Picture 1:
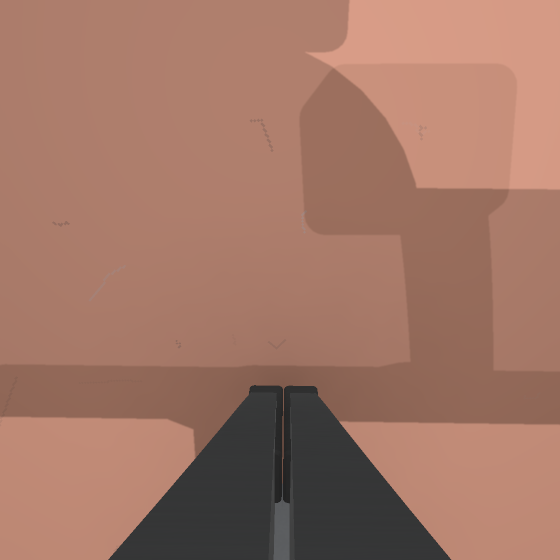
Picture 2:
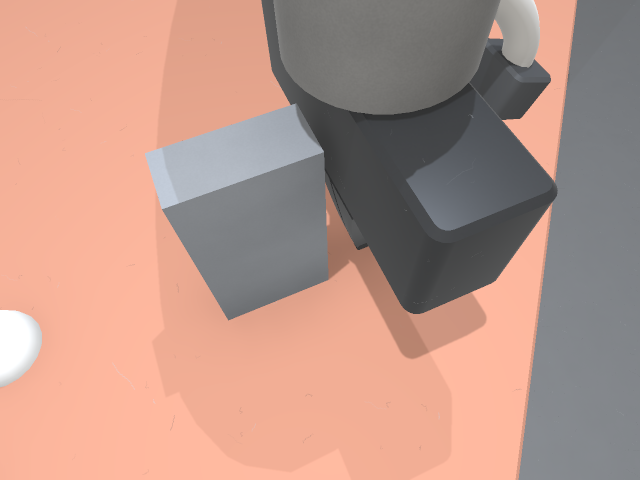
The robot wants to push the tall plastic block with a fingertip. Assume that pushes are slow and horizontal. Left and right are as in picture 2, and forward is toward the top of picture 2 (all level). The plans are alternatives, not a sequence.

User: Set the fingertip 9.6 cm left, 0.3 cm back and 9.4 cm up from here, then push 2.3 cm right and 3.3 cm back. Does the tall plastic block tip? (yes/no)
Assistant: yes

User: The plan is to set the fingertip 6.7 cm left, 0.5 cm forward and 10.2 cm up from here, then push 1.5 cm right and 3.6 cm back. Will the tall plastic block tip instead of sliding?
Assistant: Yes
